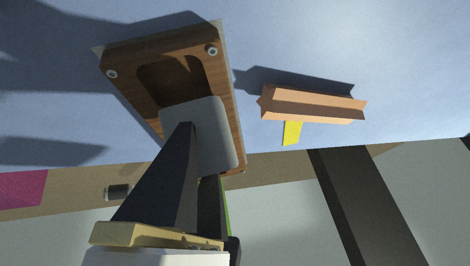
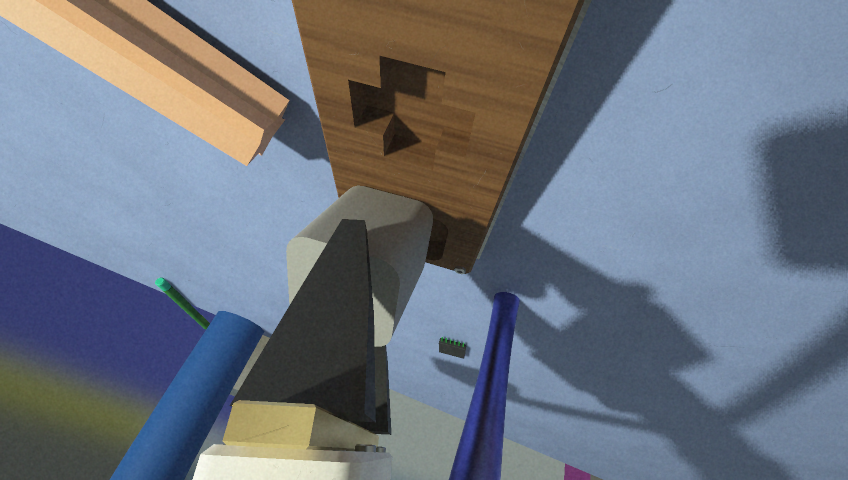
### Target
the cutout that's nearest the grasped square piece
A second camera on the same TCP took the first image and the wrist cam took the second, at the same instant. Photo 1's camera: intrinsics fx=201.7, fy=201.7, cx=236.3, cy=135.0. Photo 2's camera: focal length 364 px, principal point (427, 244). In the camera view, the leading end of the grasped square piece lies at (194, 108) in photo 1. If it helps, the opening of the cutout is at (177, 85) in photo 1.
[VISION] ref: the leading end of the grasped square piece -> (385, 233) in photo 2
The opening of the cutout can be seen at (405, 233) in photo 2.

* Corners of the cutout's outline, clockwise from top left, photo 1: (130, 67), (198, 52), (213, 98), (161, 110)
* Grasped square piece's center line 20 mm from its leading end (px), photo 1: (201, 138)
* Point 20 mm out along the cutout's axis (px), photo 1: (178, 110)
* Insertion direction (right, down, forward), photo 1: [-0.19, -0.83, 0.52]
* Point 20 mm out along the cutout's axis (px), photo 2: (391, 271)
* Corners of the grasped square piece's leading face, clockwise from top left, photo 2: (345, 181), (436, 205), (421, 280), (342, 257)
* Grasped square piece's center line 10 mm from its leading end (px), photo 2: (376, 245)
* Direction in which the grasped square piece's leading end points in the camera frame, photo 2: [0.25, -0.50, 0.83]
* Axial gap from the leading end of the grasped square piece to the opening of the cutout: 9.9 mm
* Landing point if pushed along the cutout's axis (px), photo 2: (393, 214)
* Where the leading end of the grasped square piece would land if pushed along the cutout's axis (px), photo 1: (192, 97)
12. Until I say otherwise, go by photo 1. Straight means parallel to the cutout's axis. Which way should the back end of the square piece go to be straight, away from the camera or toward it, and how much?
Toward the camera, 26 degrees.
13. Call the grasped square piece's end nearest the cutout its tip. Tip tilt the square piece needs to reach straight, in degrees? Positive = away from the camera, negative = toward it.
+26°
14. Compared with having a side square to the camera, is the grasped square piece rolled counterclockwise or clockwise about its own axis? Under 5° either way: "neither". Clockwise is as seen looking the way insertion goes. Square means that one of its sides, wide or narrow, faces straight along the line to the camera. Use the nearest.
Counterclockwise
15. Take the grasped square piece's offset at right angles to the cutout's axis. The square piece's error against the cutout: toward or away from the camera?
Away
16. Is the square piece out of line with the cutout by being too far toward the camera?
No
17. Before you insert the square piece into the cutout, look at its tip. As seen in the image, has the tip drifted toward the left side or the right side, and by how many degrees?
The left side, 9 degrees
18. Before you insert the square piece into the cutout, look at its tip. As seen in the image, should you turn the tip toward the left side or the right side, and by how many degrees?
The right side, 9 degrees
